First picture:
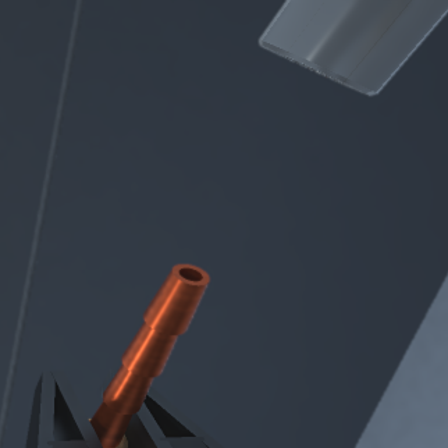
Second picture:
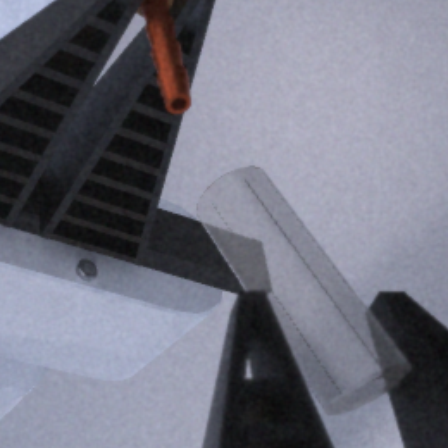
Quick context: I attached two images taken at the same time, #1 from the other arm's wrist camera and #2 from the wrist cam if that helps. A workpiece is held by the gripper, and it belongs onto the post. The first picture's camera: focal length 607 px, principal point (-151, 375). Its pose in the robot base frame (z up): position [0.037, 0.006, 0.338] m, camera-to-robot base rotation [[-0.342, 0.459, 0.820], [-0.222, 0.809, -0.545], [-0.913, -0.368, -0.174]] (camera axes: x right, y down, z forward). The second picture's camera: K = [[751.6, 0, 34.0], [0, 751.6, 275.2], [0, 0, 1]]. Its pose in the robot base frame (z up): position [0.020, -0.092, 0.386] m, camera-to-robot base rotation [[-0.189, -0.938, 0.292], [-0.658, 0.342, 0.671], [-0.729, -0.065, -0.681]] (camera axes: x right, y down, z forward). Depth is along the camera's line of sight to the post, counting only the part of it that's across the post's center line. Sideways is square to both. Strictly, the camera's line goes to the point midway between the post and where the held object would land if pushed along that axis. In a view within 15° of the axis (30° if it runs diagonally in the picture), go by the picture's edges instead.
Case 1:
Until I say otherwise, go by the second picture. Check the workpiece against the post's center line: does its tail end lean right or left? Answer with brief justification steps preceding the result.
Leading end at (230, 193)
20 mm back along its center line: (319, 321)
If it were straight, that would be at (267, 325)
The difference has a component of 53.1 px right
At about 9.58 px/mm, that's 53.1 / 9.58 = 5.5 mm
Its tail end leans asin(5.5 / 20) = 16° that way, so its leading end points left
Answer: Right
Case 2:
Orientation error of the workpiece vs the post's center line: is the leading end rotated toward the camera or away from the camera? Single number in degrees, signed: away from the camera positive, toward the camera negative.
-10
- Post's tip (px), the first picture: (190, 274)
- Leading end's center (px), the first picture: (313, 70)
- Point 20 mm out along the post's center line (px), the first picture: (307, 61)
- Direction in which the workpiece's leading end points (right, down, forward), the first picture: [-0.34, 0.72, 0.60]
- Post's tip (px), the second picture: (178, 104)
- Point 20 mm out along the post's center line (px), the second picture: (204, 206)
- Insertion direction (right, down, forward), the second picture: [-0.04, -0.78, 0.62]
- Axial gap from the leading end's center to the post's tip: 18.7 mm
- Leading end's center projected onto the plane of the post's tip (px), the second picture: (203, 98)
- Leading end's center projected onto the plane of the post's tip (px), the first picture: (206, 261)
